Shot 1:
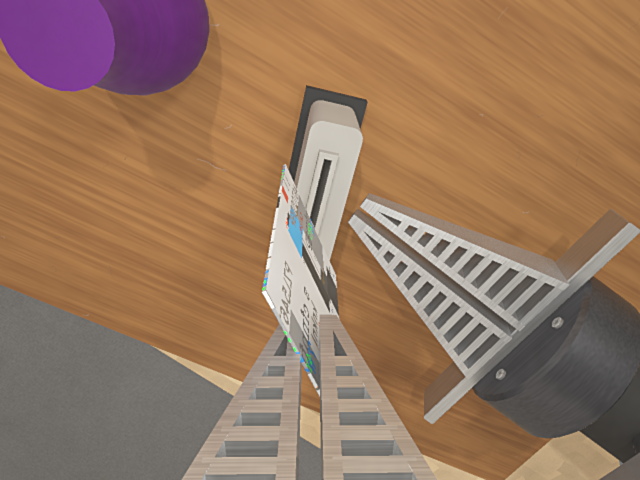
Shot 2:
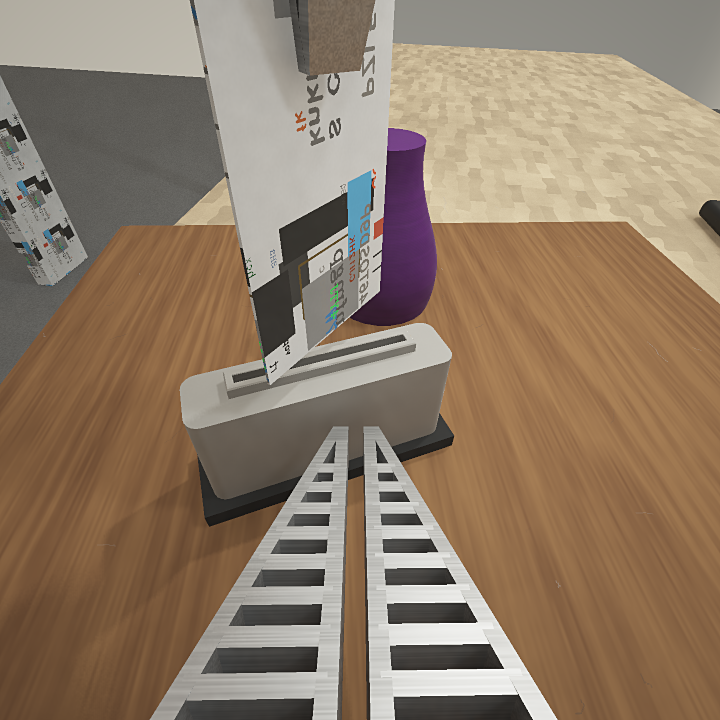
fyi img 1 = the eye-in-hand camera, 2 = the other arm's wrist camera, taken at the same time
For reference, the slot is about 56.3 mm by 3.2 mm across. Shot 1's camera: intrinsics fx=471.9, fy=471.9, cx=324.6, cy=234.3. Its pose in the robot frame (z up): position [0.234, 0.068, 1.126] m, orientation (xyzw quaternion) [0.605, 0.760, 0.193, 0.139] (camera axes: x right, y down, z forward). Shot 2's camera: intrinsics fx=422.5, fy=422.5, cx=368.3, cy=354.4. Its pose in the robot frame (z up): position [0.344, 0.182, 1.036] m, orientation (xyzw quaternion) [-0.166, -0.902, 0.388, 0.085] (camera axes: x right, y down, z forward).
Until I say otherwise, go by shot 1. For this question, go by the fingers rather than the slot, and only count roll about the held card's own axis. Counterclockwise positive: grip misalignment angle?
+22°
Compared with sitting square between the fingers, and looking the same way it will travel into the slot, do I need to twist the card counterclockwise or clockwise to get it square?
clockwise
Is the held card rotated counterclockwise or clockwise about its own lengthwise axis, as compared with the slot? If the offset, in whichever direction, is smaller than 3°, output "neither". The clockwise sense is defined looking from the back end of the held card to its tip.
counterclockwise
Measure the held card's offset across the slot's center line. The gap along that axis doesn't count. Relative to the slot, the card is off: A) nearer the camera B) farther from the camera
A
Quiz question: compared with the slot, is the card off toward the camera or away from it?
Toward it
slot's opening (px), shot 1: (312, 221)
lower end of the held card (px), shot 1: (311, 223)
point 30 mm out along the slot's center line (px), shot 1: (312, 256)
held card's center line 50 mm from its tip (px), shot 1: (310, 293)
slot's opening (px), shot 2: (323, 356)
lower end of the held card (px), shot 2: (330, 332)
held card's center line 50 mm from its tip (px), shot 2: (322, 162)
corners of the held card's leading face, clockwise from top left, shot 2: (271, 381), (375, 292), (377, 293), (273, 382)
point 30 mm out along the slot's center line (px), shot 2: (318, 275)
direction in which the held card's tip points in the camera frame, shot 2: [-0.03, 0.73, 0.68]
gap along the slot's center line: 8.2 mm
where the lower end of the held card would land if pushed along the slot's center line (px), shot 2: (331, 351)
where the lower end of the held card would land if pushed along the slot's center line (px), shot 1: (311, 214)
